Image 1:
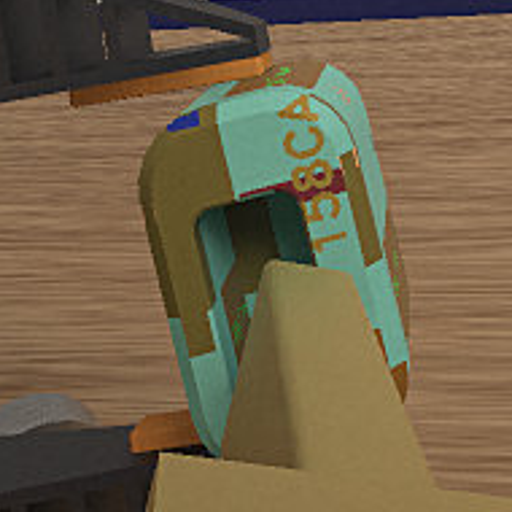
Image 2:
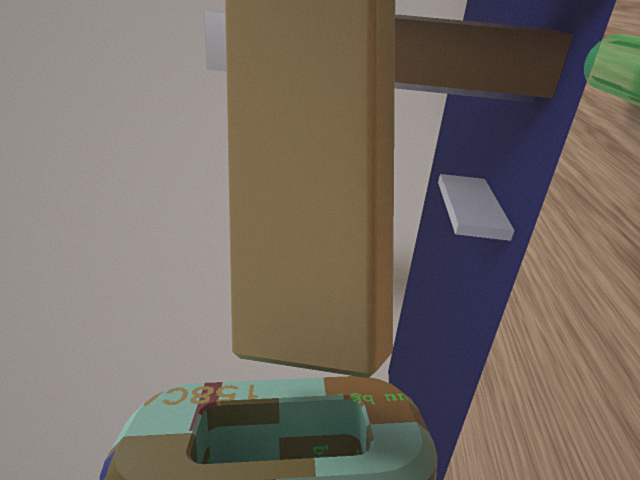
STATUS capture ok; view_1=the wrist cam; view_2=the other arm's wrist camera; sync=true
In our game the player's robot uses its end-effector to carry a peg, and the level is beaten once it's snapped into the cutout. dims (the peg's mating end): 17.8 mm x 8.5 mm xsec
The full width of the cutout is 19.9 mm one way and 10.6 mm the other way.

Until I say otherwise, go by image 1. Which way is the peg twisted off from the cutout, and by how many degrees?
Clockwise, 27°
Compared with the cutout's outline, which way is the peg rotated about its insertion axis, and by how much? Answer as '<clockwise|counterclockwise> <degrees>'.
clockwise 27
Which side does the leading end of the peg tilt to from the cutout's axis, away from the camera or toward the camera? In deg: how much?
Away, 4°
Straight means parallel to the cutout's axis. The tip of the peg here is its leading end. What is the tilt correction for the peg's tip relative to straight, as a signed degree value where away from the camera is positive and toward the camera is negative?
-4°
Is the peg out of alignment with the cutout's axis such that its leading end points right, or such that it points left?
Left
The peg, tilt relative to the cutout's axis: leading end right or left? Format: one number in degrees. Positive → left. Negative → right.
8
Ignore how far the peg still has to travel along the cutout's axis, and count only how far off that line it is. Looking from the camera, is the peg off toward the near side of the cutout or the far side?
Far side
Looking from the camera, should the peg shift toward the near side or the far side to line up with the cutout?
Near side
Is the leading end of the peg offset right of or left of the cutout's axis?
Right
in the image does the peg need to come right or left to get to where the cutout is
left
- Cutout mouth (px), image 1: [265, 300]
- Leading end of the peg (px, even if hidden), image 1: [287, 360]
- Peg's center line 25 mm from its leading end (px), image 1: [307, 478]
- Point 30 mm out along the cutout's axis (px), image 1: [215, 433]
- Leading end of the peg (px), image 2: [312, 358]
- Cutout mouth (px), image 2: [281, 425]
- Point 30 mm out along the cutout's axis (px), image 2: [272, 168]
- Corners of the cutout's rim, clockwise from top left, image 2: [204, 403], [359, 395], [373, 451], [186, 462]
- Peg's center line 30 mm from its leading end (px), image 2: [310, 101]
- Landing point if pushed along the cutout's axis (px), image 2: [313, 413]
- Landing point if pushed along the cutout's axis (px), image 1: [295, 331]
